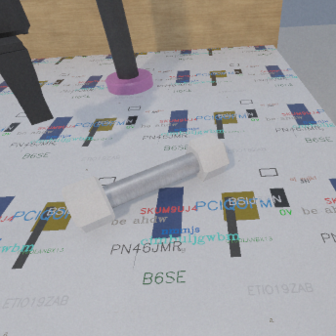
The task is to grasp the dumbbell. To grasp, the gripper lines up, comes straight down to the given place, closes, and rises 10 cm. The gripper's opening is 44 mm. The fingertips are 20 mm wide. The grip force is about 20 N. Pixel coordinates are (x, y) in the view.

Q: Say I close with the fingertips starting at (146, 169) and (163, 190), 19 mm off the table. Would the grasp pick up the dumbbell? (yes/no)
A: yes
